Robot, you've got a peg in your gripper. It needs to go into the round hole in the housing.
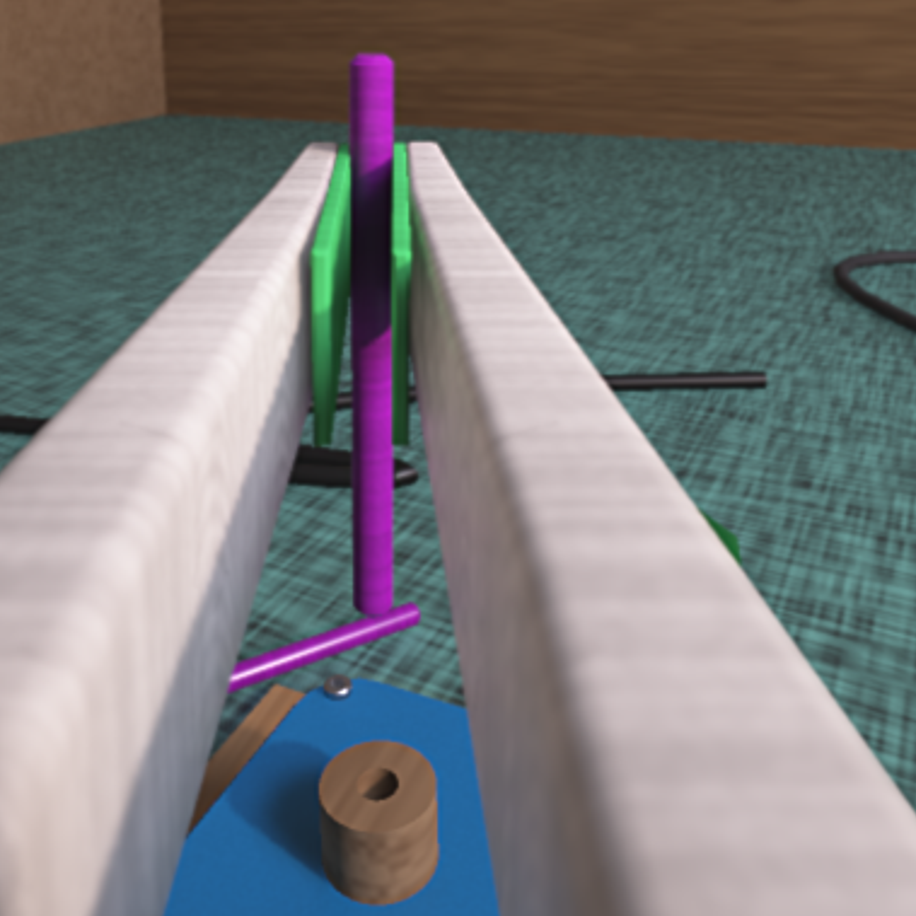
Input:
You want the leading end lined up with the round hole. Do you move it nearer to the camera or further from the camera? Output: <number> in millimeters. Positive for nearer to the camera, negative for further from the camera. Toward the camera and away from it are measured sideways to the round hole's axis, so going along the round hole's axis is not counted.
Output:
+1.4
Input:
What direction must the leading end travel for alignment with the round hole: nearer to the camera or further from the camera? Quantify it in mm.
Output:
nearer, 1.4 mm
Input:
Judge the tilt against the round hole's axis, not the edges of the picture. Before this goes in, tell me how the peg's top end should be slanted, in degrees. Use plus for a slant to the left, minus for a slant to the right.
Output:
+2°
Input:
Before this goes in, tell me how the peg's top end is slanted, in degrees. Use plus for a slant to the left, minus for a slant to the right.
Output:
-2°
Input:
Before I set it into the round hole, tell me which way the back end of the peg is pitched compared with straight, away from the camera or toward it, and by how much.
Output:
Toward the camera by 3°
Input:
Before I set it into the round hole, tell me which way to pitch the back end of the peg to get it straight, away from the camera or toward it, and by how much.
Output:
Away from the camera by 3°
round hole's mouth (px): [377, 783]
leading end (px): [372, 608]
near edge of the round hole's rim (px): [378, 800]
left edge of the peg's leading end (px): [359, 608]
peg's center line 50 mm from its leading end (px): [371, 219]
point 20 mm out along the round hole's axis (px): [372, 634]
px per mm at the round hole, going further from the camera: 6.2
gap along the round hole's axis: 22.5 mm
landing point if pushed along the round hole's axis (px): [378, 775]
